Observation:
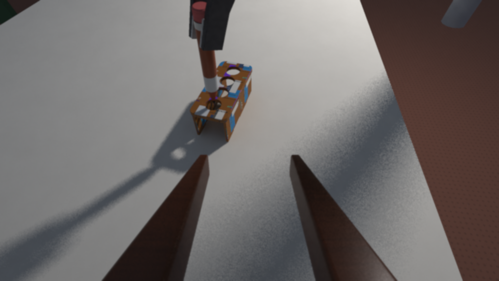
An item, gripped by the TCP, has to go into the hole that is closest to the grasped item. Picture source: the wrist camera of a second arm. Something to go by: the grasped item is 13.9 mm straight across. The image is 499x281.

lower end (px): (214, 103)
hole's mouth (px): (213, 104)
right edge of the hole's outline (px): (221, 103)
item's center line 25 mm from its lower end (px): (211, 85)
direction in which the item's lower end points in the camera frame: [-0.02, 0.58, 0.82]
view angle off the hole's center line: 48°
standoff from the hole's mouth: 0.14 cm
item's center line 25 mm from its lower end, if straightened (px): (210, 85)
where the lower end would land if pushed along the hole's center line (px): (214, 104)
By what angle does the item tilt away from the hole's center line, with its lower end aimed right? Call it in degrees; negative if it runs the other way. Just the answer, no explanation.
-1
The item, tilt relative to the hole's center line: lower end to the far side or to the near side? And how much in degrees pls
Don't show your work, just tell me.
4° to the far side
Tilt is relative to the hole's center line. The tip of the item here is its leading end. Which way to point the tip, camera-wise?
Toward the camera.
